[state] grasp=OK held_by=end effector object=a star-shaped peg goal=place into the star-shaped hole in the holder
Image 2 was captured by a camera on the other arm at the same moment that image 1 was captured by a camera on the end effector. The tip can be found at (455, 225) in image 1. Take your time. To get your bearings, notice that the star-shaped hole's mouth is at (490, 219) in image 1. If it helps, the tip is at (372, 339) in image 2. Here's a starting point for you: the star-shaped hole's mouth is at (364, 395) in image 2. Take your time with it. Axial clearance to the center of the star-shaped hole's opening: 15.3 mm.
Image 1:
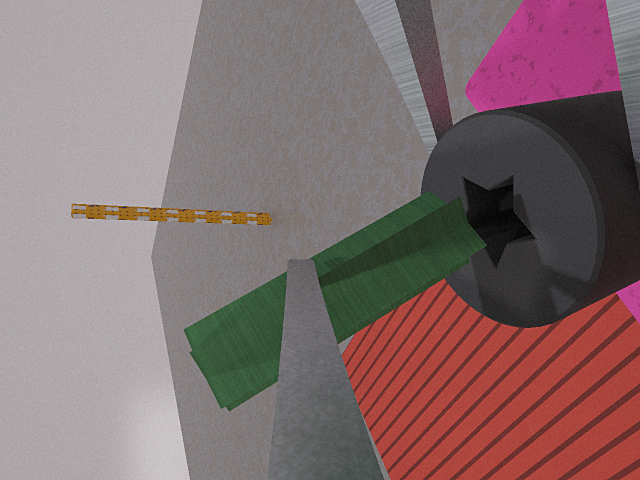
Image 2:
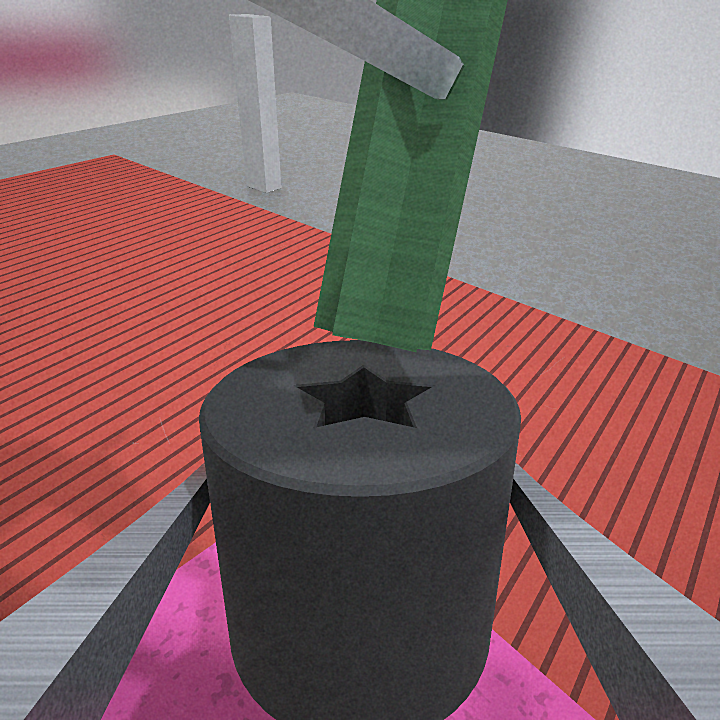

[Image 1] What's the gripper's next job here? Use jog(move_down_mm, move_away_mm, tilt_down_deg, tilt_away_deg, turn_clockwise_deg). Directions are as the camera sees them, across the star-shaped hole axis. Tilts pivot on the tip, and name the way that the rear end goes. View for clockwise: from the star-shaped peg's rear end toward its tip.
jog(1.5, -1.6, -13, -16, -2)
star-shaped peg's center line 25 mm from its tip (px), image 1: (397, 260)
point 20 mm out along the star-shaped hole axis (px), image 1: (450, 231)
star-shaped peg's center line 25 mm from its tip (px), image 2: (394, 234)
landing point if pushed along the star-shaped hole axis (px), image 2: (372, 397)
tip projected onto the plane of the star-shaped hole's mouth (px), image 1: (485, 216)
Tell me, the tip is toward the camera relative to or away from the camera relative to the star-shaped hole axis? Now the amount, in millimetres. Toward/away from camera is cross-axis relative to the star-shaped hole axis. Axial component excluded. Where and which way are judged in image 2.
toward, 1 mm
